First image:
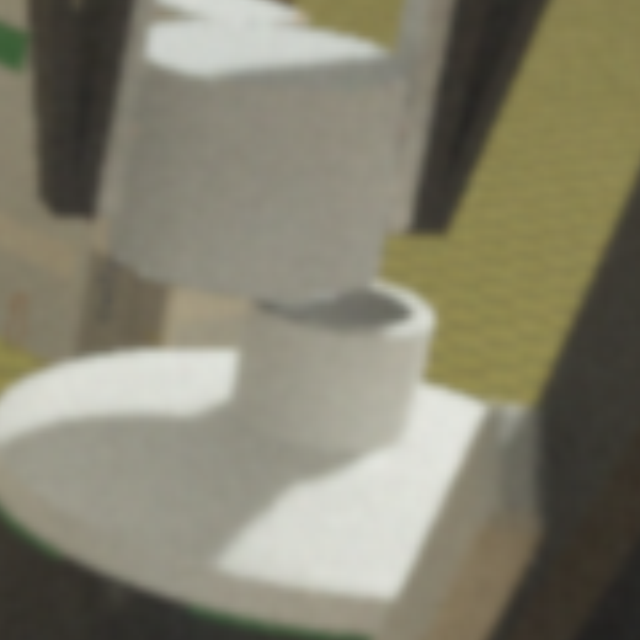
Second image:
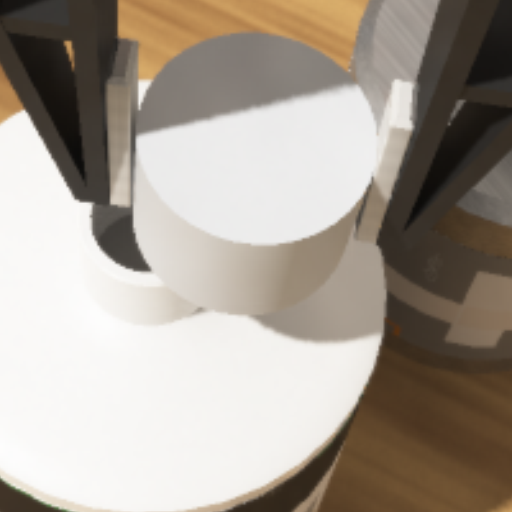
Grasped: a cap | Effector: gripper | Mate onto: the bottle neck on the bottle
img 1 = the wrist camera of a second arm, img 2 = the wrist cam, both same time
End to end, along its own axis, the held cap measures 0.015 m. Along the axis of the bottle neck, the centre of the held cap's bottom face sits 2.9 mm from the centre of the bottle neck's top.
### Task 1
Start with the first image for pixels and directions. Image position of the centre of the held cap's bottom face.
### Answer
x=240, y=260
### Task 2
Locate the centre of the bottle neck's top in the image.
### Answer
x=340, y=301
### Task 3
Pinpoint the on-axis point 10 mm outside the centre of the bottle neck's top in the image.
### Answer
x=365, y=173
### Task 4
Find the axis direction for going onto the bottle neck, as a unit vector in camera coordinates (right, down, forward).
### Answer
[-0.11, 0.88, 0.46]
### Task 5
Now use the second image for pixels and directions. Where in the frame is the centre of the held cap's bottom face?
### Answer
x=241, y=216
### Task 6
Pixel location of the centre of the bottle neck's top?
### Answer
x=150, y=219
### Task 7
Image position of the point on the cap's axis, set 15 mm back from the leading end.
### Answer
x=257, y=137
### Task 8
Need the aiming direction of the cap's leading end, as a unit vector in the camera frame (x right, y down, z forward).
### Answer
[-0.10, 0.40, 0.91]
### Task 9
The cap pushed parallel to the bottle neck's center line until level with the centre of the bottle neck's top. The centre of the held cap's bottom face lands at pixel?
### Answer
x=239, y=231
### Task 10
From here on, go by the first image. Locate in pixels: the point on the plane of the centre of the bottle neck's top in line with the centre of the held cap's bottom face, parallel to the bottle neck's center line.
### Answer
x=234, y=297
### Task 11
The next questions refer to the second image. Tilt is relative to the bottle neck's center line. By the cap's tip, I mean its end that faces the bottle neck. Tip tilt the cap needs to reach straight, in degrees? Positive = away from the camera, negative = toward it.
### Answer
-2°
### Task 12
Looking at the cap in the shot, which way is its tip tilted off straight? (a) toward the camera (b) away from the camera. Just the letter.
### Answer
b
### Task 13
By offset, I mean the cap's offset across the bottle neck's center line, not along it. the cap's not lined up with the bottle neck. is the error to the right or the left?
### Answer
to the right
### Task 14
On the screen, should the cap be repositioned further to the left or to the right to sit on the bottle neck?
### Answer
It should be repositioned further to the left.
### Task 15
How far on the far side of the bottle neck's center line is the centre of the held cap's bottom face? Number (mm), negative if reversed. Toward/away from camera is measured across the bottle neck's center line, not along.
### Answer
-0.5
